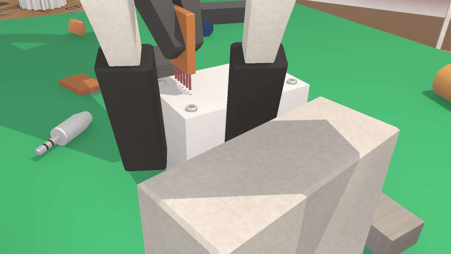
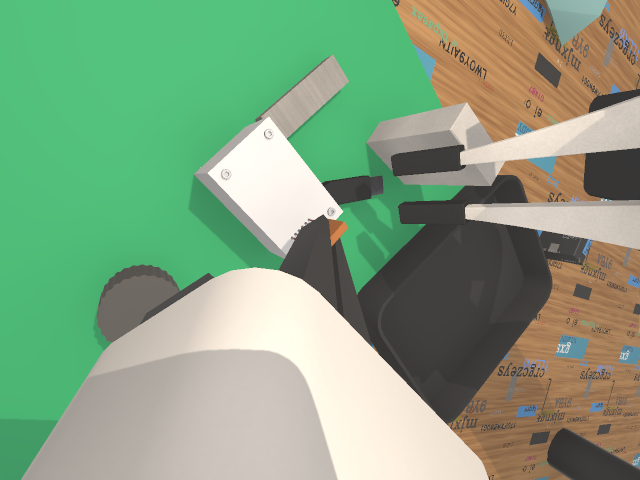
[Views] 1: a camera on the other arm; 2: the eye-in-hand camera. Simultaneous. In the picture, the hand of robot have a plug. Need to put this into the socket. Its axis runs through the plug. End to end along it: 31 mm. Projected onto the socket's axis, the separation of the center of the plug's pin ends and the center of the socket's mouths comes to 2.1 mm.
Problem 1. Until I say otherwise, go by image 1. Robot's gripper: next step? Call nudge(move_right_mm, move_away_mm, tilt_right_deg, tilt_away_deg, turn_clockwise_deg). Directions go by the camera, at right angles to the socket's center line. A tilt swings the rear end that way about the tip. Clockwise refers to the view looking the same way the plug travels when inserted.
nudge(0.0, 0.0, 0, 0, 0)

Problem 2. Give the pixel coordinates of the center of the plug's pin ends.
(182, 83)

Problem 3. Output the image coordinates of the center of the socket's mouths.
(183, 88)

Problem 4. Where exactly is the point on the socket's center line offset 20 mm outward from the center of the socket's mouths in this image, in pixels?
(181, 41)

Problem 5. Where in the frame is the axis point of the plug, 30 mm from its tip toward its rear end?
(180, 10)

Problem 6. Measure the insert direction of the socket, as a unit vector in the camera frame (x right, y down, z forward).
[-0.02, 0.86, 0.51]

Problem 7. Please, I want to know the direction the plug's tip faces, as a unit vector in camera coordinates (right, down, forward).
[-0.03, 0.86, 0.52]

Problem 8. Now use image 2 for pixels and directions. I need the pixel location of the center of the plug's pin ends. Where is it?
(302, 229)

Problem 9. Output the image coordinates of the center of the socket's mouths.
(300, 228)

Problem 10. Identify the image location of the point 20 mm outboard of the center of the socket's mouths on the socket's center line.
(319, 234)

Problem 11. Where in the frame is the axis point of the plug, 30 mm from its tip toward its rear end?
(333, 238)

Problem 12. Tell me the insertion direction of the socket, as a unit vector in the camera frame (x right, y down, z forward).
[-0.48, -0.15, 0.86]

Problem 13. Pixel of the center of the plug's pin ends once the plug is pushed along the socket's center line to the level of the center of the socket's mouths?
(300, 229)

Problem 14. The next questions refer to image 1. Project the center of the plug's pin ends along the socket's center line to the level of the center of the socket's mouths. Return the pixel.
(183, 88)
